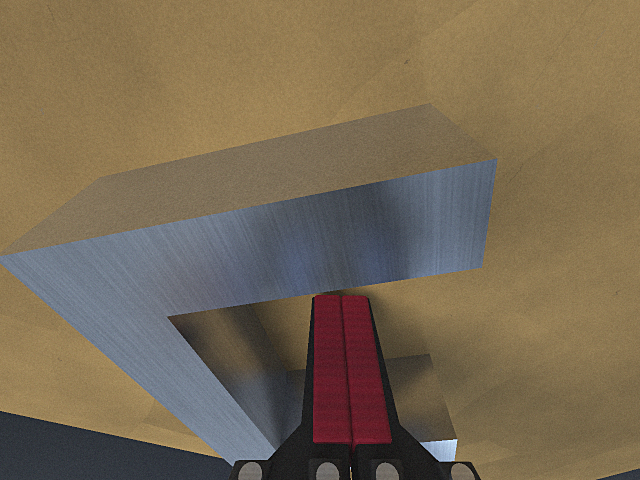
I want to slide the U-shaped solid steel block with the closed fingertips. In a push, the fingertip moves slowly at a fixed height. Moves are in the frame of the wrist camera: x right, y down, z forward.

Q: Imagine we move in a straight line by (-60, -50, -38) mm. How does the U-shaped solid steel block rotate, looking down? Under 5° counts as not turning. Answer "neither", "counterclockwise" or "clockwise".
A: counterclockwise

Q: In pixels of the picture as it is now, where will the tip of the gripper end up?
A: (76, 125)
